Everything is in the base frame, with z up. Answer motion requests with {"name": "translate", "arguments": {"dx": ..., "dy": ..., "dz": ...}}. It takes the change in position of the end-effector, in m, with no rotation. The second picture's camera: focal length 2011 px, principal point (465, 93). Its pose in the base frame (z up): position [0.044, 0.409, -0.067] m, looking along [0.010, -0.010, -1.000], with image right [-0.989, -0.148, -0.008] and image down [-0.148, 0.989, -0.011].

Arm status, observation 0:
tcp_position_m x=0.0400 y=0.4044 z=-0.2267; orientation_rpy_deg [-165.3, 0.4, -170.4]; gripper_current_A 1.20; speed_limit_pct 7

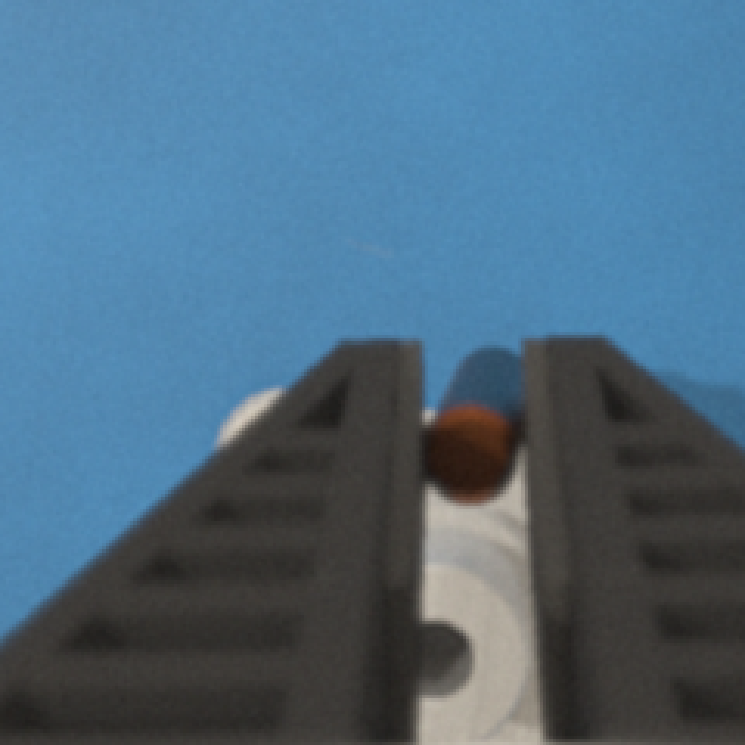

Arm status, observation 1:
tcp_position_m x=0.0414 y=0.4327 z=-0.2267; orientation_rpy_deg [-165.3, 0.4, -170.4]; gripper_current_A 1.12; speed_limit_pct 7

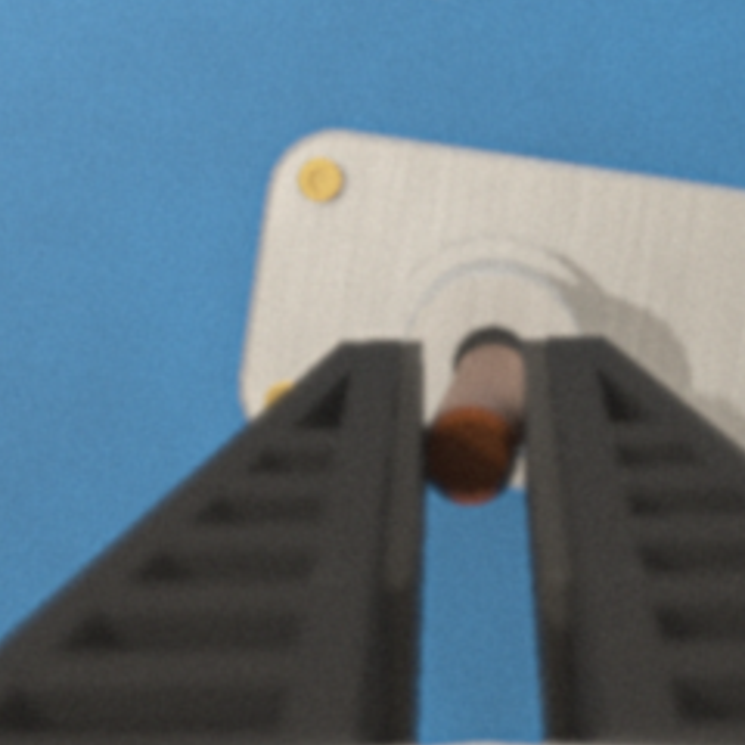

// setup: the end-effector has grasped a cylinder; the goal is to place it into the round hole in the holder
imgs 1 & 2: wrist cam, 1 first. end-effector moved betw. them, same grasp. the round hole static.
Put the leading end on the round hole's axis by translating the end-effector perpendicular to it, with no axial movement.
{"name": "translate", "arguments": {"dx": 0.0001, "dy": -0.0007, "dz": 0.0000}}
